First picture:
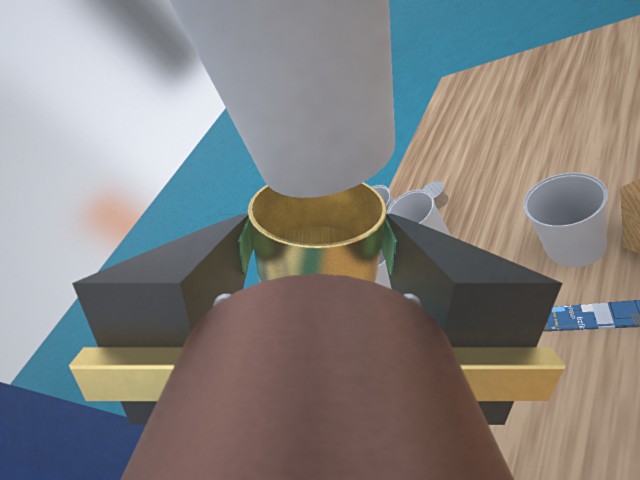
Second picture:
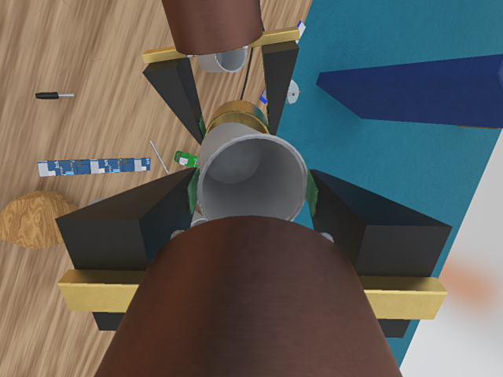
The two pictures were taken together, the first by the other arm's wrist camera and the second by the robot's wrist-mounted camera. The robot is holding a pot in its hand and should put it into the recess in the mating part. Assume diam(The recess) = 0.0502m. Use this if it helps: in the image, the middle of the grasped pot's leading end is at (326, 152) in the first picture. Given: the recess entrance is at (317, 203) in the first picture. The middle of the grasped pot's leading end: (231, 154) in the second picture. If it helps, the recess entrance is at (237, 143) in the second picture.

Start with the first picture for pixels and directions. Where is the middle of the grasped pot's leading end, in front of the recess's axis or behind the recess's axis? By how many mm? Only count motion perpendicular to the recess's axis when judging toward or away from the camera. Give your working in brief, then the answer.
The first picture: tip at (326, 152), recess at (317, 203)
The second picture: tip at (231, 154), recess at (237, 143)
Let g be the gap along the axis, d the offset away from the first picture's camera, and s the offset to the right in the first picture
s ≈ 3.0 mm
In the first picture it looks 17.7 mm out along the axis: 0.85 g + 0.53 d - 0.01 s = 17.7
In the second picture it looks 8.6 mm out along the axis: 0.39 g + 0.89 d + 0.23 s = 8.6
Solving: g = 21.1 mm, d = -0.3 mm
Answer: In front, 0.3 mm
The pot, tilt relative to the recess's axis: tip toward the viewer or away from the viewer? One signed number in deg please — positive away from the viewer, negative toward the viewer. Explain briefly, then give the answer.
If it were straight, the pot would be seen about 67° from end-on
It's seen about 59° from end-on
Its tail end leans 67 - 59 = 8° toward the viewer, so its tip points away from the viewer
Answer: +8
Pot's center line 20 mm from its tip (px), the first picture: (310, 97)
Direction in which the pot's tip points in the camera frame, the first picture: [0.25, 0.67, 0.70]
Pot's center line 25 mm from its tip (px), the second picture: (238, 164)
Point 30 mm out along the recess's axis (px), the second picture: (235, 160)
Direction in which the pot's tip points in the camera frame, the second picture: [-0.22, -0.37, 0.90]
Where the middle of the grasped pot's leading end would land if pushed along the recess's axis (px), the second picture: (233, 143)
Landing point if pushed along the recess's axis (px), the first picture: (325, 204)
